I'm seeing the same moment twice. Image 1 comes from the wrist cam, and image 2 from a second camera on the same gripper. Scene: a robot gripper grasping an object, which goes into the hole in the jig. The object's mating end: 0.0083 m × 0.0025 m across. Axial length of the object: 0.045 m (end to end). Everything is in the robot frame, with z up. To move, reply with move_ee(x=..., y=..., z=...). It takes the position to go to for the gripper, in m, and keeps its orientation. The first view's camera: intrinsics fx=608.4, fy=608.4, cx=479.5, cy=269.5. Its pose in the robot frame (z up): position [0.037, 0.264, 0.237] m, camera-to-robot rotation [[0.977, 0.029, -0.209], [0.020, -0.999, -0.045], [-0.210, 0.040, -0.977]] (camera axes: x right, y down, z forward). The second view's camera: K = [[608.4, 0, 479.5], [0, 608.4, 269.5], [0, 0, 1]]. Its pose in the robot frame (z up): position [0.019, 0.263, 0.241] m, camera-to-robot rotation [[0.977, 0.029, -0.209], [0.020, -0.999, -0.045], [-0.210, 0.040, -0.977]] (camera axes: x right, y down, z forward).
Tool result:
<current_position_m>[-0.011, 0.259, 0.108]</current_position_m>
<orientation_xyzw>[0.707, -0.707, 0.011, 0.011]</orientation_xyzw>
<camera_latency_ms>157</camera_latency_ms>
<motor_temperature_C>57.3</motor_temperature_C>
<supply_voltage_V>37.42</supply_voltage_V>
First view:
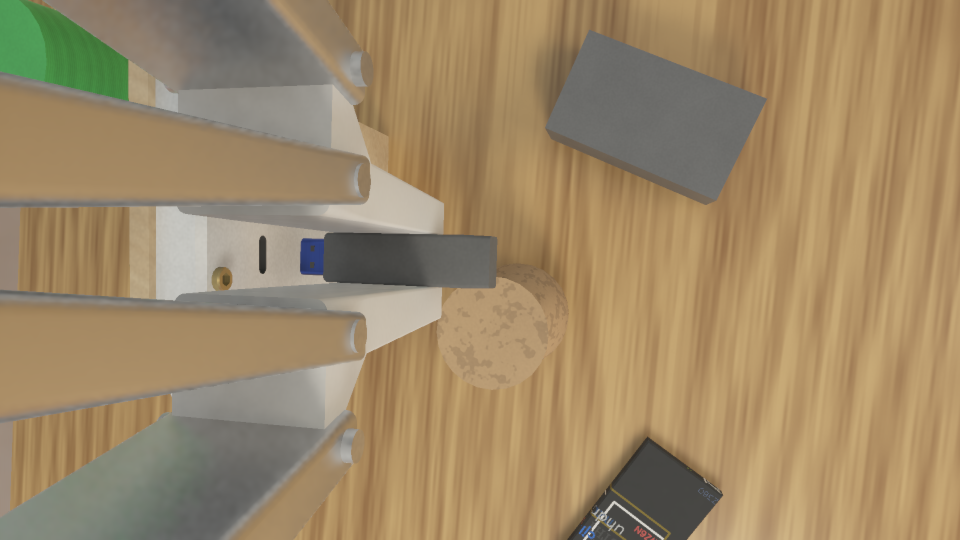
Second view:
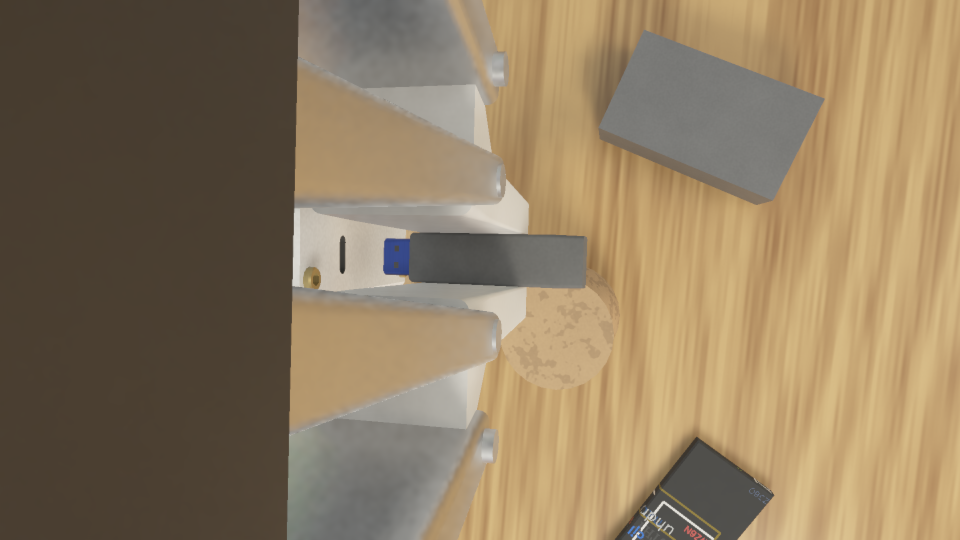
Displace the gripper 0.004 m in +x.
move_ee(x=-0.007, y=0.259, z=0.108)
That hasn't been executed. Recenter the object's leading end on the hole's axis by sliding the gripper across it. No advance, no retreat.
move_ee(x=-0.011, y=0.259, z=0.105)
